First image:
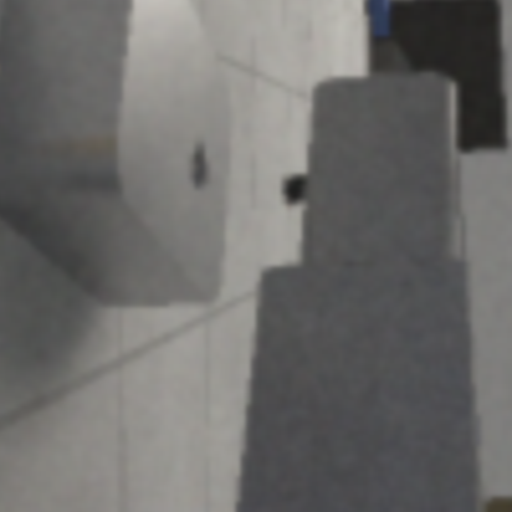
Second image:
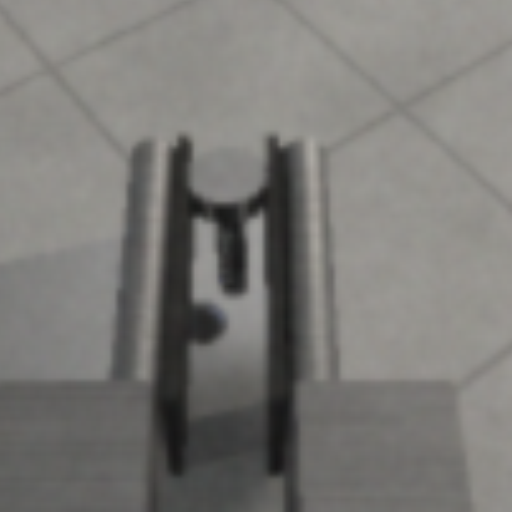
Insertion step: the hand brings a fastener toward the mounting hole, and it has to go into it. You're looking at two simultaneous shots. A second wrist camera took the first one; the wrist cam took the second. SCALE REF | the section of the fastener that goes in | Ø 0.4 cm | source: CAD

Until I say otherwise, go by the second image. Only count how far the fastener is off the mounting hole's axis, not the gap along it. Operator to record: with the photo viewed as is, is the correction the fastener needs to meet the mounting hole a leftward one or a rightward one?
Leftward
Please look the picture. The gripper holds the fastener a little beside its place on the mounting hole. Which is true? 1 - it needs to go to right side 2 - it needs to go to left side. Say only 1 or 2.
2
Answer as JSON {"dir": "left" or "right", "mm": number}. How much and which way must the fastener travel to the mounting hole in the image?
{"dir": "left", "mm": 4.4}
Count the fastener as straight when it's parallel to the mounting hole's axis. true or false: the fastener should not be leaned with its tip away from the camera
false
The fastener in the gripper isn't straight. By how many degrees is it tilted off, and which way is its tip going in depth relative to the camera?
6.8°, tip toward the camera
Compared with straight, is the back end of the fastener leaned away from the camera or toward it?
Away from the camera
